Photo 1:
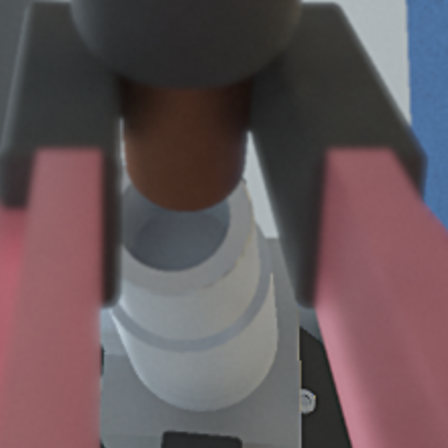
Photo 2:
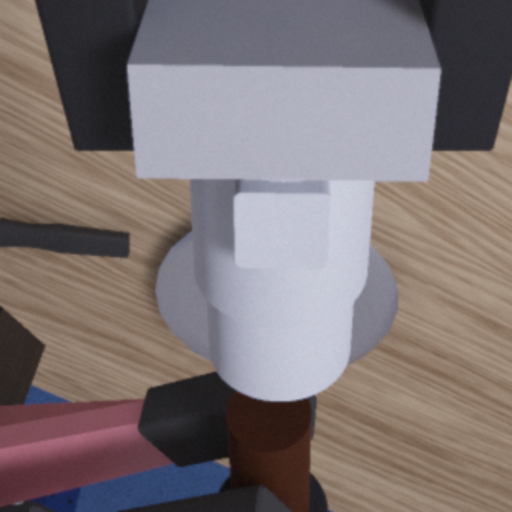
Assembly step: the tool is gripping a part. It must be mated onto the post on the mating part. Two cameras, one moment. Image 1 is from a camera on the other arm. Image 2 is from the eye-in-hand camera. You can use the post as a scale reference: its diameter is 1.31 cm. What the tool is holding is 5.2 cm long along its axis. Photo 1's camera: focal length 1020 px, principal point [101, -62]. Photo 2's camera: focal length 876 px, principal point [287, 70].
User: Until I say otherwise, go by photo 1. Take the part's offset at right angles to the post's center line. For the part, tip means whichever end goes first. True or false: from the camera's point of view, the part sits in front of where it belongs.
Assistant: False
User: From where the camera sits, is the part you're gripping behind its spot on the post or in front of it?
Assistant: Behind
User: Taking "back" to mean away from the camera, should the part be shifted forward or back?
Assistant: forward
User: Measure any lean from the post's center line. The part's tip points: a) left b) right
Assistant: a
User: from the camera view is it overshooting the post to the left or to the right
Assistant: to the left
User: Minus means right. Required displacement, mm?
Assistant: -1.5 mm
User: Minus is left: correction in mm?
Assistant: 1.5 mm
